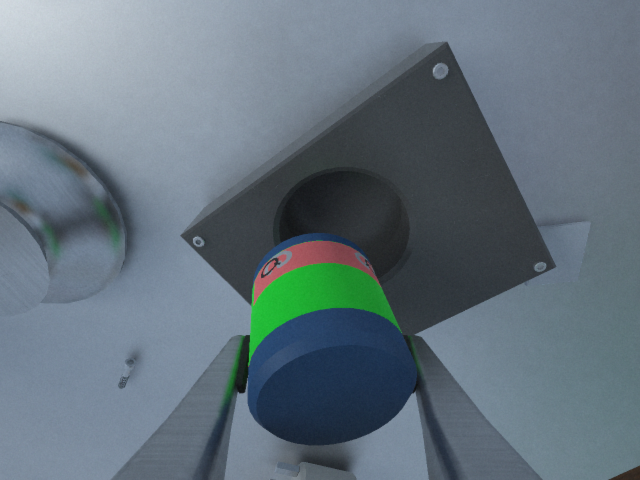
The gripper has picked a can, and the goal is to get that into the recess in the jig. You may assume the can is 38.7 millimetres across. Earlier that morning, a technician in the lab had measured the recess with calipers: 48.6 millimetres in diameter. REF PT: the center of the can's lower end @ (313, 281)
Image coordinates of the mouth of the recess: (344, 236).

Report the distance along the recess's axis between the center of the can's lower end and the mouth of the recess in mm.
19.5 mm
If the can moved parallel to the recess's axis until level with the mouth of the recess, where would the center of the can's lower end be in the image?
(316, 251)
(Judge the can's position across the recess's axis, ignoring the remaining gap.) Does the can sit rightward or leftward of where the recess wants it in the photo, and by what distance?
Leftward, 10.1 mm
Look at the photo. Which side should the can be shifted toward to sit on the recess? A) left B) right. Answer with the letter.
B
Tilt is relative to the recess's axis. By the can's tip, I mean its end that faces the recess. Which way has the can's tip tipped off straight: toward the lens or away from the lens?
Toward the lens, by 2.7°.
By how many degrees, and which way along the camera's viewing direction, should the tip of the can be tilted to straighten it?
2.7° away from the camera
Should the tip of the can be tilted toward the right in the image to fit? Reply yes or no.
yes
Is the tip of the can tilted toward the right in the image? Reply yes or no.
no
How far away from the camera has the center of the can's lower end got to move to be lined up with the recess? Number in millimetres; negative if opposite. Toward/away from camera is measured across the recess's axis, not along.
-6.6
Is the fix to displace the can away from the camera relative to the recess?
No
